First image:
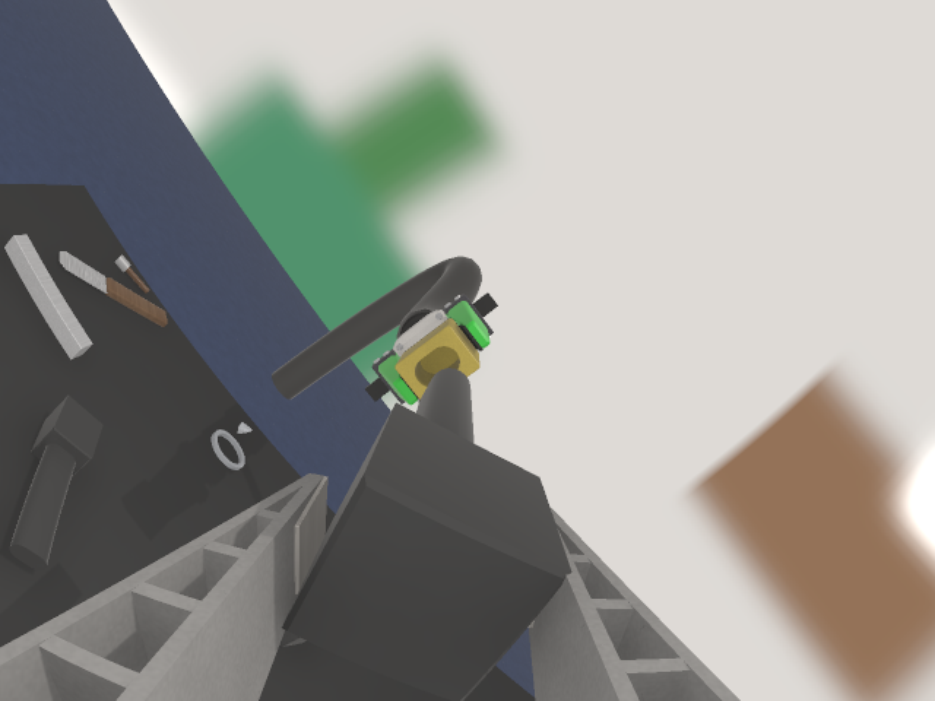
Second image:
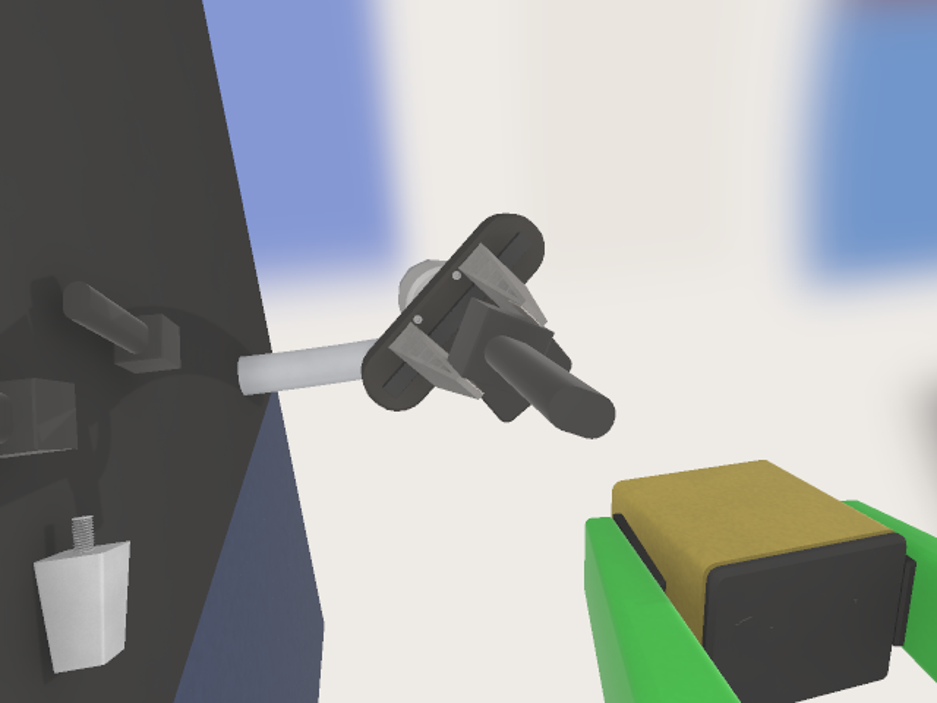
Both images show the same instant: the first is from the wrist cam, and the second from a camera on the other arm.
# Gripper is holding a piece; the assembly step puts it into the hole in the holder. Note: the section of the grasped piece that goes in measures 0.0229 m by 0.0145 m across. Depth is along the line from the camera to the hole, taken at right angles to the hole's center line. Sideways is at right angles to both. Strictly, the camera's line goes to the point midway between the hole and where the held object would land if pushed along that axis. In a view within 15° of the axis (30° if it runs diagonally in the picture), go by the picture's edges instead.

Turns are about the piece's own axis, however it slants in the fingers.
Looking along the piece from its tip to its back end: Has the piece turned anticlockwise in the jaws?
yes
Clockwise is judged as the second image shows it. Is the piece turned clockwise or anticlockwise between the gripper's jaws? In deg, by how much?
anticlockwise, 21°
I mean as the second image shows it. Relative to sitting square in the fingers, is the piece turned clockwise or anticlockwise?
anticlockwise
